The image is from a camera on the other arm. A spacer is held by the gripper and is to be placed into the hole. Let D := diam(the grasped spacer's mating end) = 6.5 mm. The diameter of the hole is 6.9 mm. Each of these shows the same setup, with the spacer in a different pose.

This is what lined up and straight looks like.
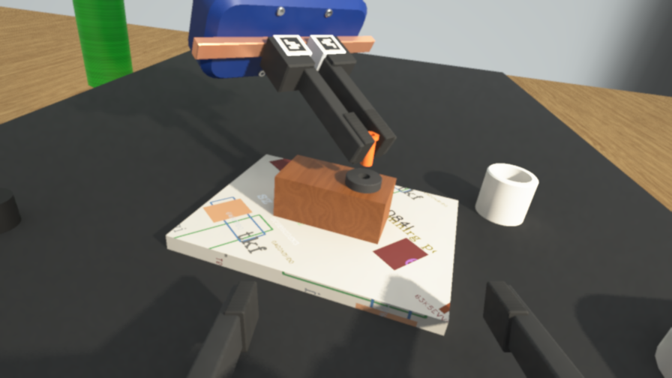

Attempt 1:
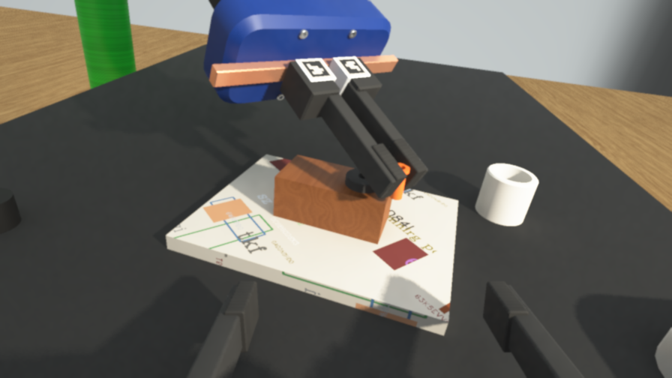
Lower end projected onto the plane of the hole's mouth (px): (395, 197)
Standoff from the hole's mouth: 0 mm

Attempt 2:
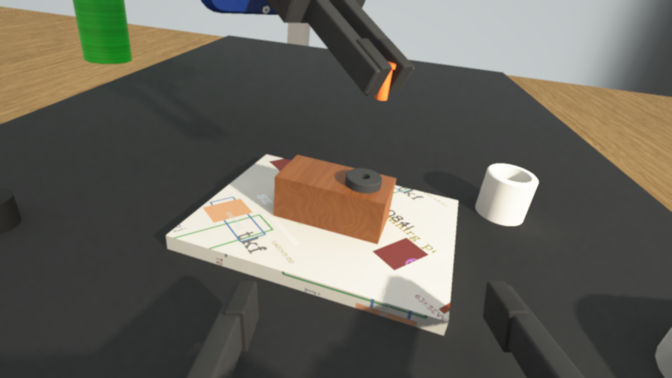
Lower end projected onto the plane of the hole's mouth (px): (367, 178)
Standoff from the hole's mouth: 46 mm

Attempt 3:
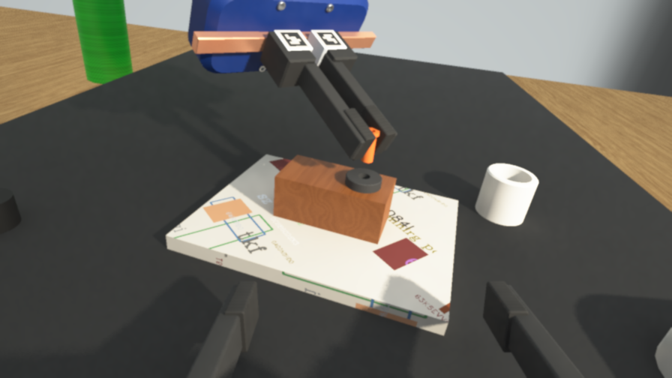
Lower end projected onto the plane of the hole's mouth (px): (364, 176)
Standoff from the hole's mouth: 10 mm

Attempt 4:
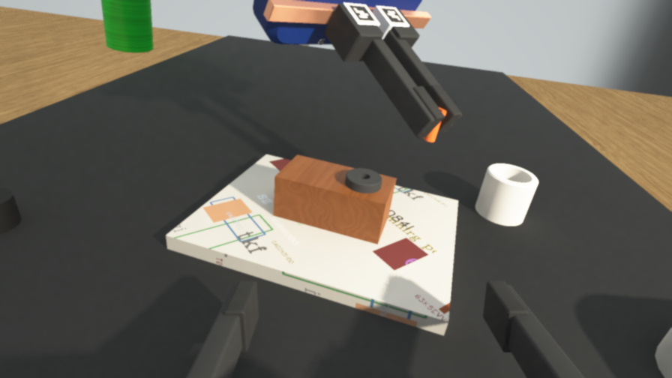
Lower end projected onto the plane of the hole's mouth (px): (420, 176)
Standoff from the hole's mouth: 23 mm

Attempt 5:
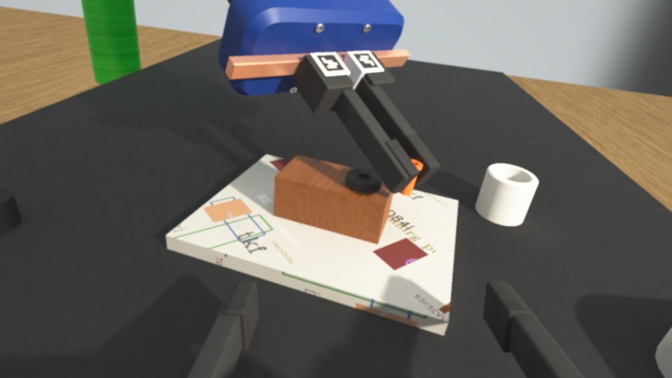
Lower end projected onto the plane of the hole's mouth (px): (404, 195)
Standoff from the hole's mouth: 2 mm

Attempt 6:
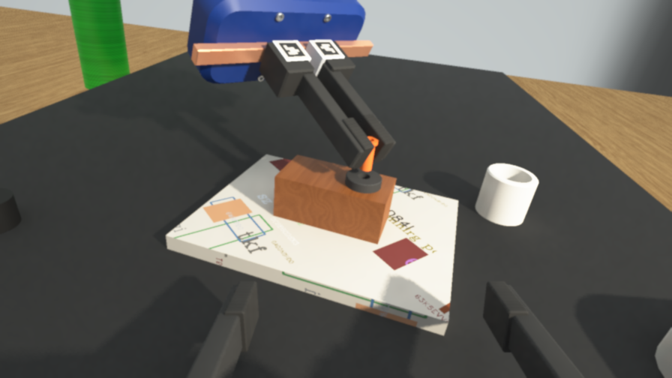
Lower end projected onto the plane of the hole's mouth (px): (364, 176)
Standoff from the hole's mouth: 5 mm

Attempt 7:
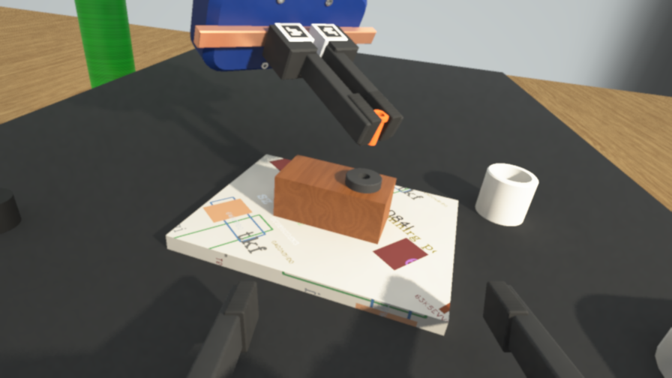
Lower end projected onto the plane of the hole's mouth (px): (364, 174)
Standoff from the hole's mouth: 20 mm
